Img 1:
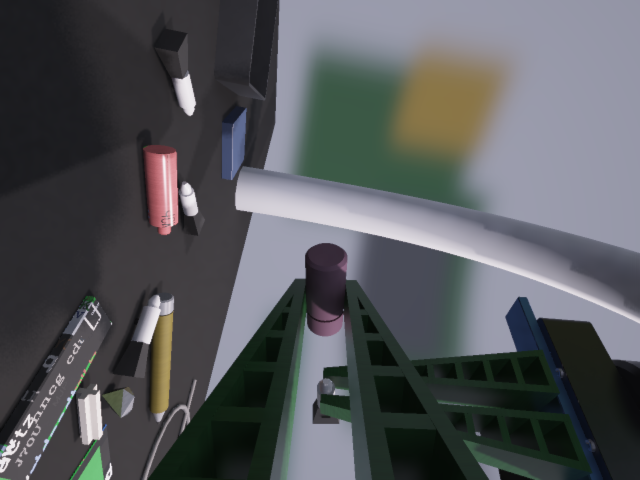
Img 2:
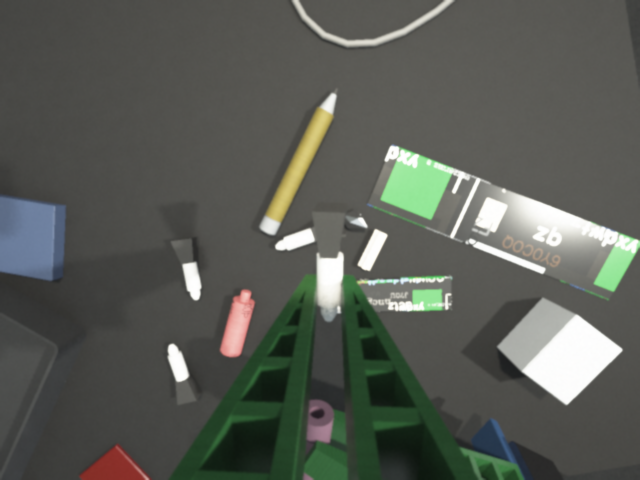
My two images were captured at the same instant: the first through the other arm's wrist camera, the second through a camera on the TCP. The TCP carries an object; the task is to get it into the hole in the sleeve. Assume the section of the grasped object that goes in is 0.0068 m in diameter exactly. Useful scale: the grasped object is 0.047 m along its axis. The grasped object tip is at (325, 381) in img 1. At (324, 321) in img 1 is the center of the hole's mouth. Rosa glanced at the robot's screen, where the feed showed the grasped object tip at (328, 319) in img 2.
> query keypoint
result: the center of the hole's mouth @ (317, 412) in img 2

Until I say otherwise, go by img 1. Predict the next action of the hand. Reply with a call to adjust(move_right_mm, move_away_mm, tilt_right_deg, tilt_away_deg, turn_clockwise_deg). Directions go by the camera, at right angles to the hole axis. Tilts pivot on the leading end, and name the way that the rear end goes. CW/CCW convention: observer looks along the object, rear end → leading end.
adjust(-1.3, -0.3, -1, -5, 0)
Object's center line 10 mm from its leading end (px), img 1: (325, 389)
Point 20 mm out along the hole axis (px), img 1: (324, 348)
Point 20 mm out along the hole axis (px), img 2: (321, 377)
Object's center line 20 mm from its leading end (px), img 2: (329, 274)
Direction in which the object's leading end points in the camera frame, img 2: [-0.01, 0.95, 0.32]
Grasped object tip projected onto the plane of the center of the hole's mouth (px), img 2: (316, 414)
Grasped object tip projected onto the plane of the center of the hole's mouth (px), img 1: (327, 320)

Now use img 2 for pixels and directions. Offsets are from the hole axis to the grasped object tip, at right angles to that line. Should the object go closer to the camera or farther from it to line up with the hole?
Farther
